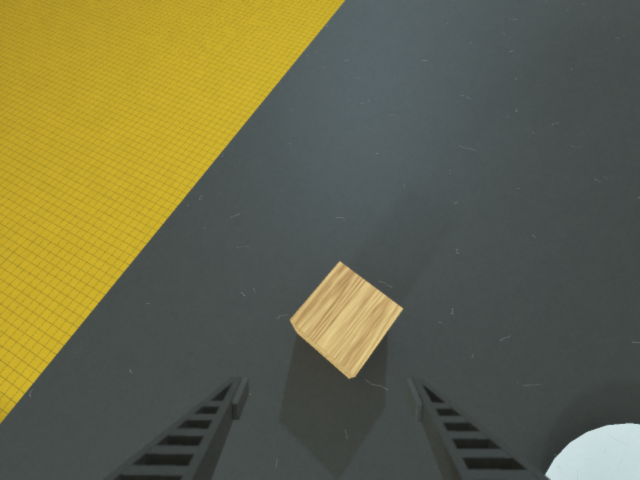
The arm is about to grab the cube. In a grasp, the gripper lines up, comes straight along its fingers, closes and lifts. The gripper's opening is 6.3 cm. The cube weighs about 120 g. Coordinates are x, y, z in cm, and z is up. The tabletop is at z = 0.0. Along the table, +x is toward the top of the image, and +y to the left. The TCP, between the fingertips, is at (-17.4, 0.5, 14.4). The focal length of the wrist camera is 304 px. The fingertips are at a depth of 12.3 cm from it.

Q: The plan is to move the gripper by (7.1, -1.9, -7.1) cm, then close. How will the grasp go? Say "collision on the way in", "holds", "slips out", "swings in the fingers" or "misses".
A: misses

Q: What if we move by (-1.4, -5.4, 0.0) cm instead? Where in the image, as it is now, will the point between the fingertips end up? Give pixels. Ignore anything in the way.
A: (469, 425)

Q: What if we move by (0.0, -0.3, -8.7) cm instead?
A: (331, 385)

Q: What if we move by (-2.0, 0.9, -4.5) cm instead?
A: (309, 428)

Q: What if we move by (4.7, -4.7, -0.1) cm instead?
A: (425, 274)
